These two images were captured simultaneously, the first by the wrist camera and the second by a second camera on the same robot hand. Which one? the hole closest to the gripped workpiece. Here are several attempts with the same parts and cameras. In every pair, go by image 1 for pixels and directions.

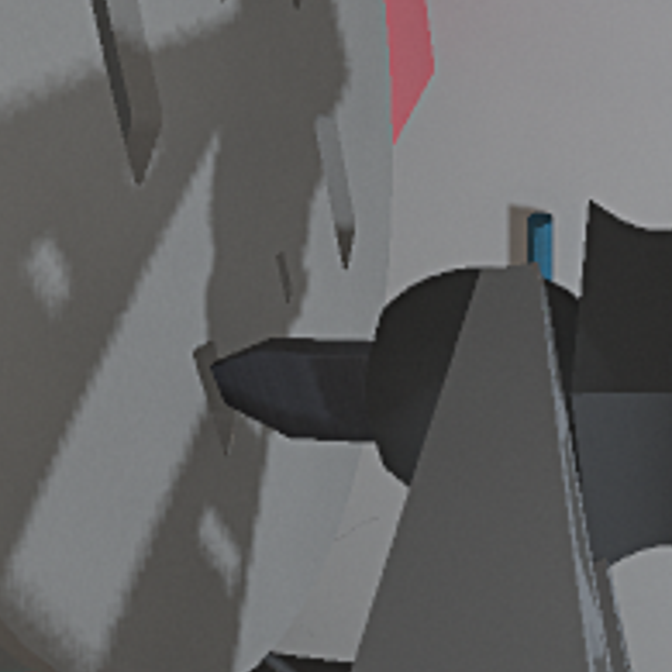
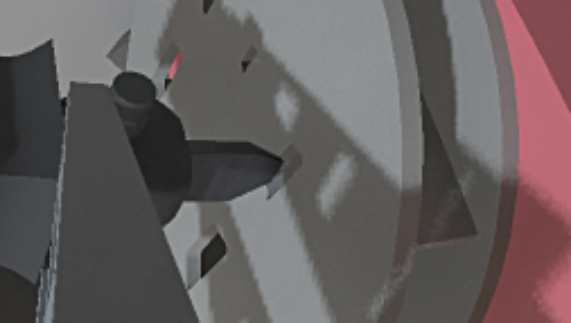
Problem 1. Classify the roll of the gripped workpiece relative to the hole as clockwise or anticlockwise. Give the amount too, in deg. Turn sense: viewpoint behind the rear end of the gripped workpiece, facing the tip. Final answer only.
9° anticlockwise
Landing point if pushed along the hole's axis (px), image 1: [218, 379]
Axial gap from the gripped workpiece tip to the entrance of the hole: 0 mm

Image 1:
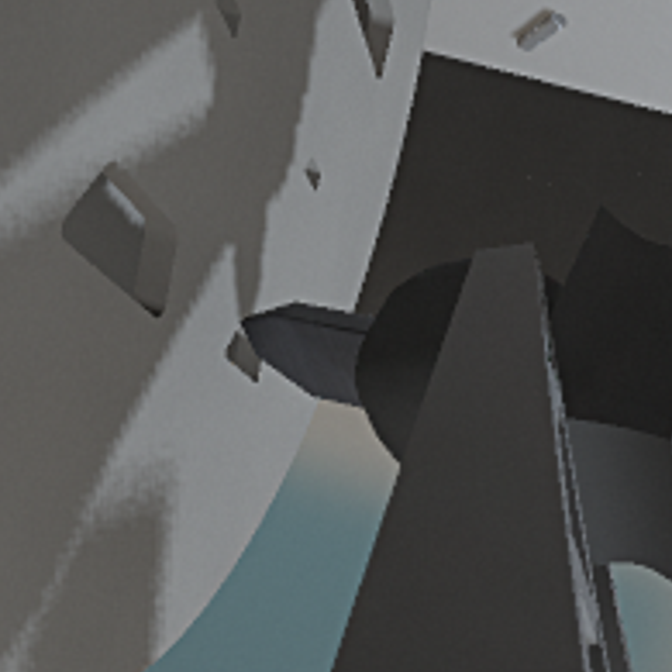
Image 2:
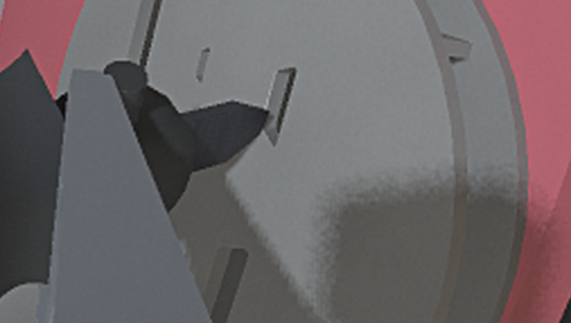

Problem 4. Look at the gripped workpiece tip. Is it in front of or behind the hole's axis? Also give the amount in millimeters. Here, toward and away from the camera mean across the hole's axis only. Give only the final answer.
4 mm in front

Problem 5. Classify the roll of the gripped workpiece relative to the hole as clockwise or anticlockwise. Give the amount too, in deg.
24° clockwise
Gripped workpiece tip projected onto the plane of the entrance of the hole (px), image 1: [244, 331]
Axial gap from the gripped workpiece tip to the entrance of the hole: 1 mm
